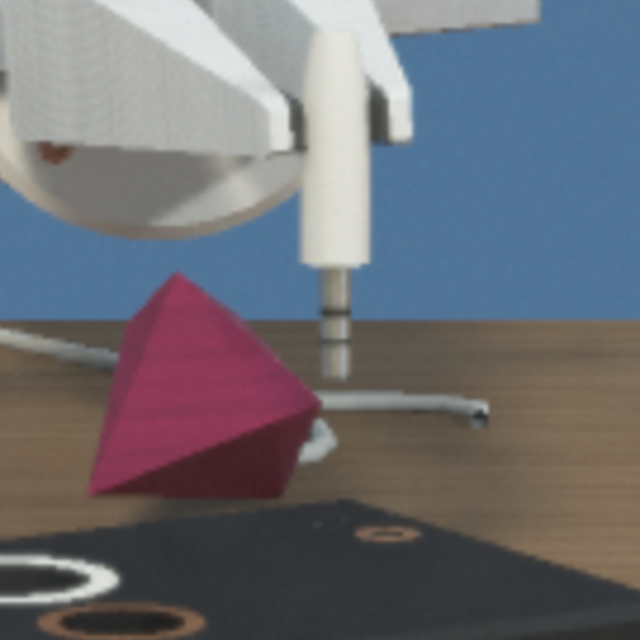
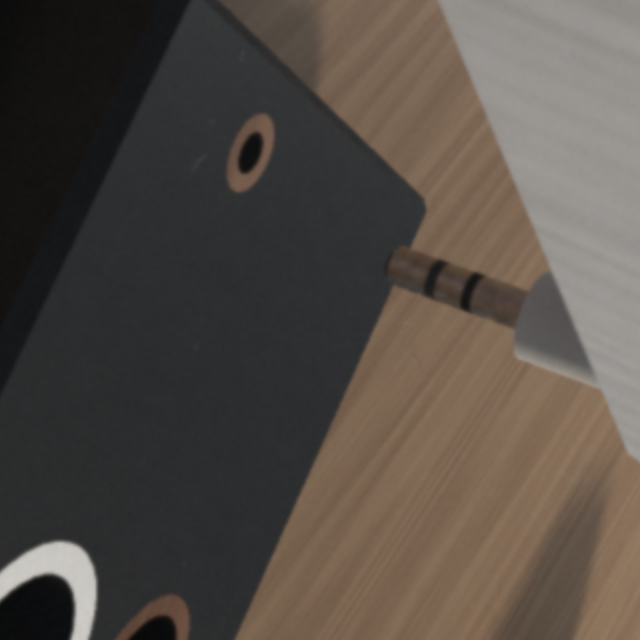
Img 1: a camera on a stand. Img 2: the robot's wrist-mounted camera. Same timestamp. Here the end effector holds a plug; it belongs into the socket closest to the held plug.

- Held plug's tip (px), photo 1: x=335, y=380
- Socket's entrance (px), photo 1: x=386, y=534
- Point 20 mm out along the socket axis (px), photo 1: x=387, y=366
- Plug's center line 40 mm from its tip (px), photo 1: x=334, y=40
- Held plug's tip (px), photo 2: x=391, y=263
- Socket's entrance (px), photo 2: x=250, y=152
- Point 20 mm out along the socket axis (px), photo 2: x=443, y=226
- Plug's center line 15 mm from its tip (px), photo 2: x=546, y=319
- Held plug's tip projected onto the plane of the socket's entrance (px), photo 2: x=212, y=193
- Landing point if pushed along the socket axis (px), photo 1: x=334, y=533
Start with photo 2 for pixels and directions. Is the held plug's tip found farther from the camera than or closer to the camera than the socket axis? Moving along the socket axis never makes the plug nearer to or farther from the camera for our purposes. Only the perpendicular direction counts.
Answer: Closer
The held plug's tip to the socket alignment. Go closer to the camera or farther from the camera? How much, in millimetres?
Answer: Farther, 3.9 mm
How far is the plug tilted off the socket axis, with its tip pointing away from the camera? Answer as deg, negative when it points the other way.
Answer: 2
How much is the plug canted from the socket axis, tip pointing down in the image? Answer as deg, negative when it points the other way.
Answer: 1
